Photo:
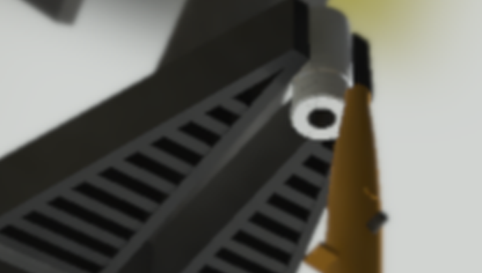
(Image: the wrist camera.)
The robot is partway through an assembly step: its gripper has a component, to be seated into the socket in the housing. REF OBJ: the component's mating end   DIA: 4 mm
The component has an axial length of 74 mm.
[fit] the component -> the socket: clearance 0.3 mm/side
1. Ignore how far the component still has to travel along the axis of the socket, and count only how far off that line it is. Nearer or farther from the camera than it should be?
nearer
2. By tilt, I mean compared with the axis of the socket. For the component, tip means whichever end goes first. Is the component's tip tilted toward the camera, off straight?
No.
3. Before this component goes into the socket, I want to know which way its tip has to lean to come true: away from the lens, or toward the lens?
Toward the lens
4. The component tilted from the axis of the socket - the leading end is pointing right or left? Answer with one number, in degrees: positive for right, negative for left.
2
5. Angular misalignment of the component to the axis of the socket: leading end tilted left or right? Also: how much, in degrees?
Right, 2°
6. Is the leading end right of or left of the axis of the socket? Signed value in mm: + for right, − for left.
5.6
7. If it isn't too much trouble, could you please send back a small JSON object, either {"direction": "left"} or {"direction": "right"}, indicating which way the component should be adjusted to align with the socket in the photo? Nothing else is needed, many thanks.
{"direction": "left"}
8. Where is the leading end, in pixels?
(357,95)
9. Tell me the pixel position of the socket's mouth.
(321,118)
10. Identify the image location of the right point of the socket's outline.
(336,118)
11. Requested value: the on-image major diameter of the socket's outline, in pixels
29 px
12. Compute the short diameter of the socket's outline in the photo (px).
21 px
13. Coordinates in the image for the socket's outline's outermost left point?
(307,118)
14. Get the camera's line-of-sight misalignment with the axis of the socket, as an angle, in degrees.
43°
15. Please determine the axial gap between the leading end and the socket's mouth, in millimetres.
1.5 mm
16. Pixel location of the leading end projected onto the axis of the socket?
(321,125)
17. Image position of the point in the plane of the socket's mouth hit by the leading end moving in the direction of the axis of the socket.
(357,88)
